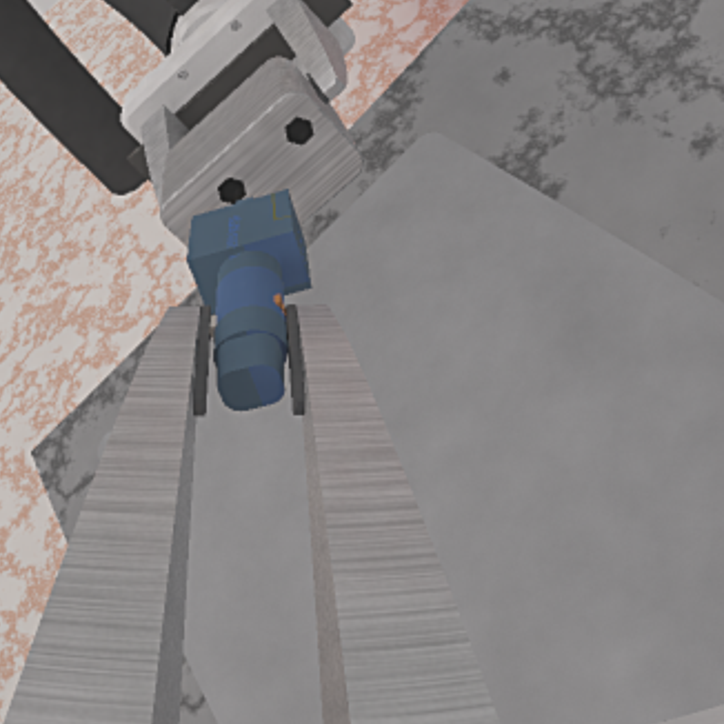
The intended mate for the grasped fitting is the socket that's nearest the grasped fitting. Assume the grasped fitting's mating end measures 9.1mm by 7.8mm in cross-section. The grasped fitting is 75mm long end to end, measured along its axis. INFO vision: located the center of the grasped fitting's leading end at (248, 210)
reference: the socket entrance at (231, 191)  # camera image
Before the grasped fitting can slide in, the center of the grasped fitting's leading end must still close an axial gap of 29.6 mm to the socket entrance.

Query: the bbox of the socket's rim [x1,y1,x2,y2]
[217, 177, 246, 204]
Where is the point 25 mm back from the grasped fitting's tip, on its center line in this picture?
(249, 256)
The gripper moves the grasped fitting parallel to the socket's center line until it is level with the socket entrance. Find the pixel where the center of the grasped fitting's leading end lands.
(242, 172)
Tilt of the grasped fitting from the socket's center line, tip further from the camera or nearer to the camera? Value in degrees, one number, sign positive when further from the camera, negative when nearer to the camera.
-3
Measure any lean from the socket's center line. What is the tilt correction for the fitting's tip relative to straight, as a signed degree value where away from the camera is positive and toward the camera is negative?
+3°
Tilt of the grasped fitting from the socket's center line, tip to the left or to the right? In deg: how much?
4 degrees right
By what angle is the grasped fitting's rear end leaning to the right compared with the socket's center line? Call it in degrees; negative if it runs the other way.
-4
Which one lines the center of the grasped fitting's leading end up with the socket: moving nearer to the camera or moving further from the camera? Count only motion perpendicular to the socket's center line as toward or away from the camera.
further
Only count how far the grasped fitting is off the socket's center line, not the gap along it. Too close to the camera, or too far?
Too close.
